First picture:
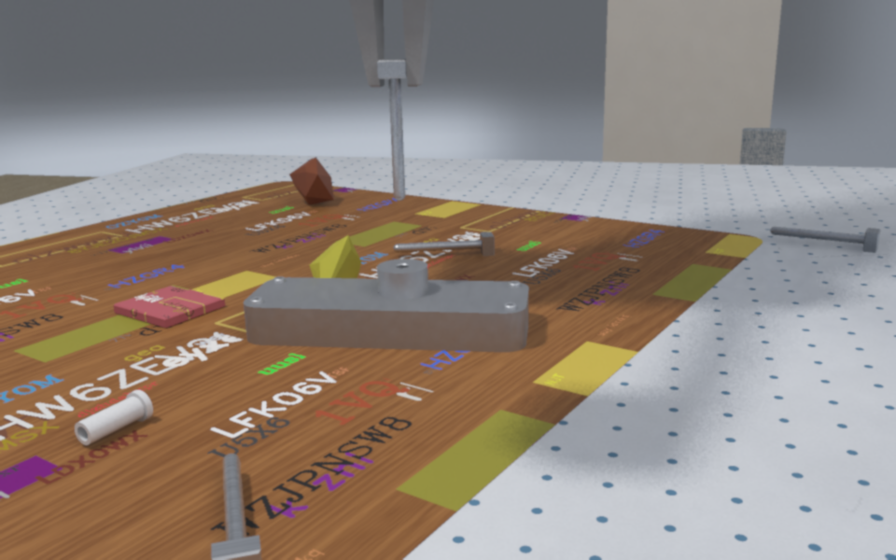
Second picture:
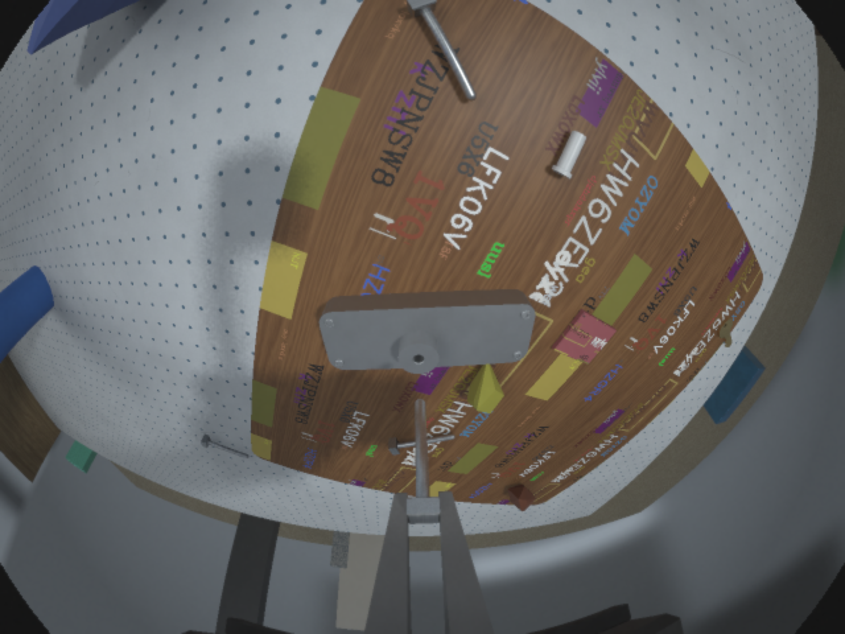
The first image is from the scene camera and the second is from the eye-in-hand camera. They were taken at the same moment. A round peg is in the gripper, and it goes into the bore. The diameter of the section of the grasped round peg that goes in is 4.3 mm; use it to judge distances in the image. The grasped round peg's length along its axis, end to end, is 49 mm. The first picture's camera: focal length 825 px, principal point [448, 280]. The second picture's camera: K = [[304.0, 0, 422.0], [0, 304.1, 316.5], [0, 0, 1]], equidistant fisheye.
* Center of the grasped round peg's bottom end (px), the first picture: [399, 200]
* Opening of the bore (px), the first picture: [402, 265]
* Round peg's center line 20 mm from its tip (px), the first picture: [397, 145]
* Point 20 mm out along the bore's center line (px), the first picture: [400, 213]
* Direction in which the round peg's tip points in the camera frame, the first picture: [0.02, 0.95, 0.30]
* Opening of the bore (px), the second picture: [418, 359]
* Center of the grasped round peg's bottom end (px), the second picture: [419, 400]
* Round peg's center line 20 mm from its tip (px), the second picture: [421, 442]
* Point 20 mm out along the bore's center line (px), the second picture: [419, 391]
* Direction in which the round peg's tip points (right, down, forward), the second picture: [-0.03, -0.55, 0.83]
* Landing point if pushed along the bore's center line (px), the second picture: [418, 359]
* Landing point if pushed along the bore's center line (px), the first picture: [402, 265]
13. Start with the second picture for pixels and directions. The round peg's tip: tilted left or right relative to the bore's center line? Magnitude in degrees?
0°
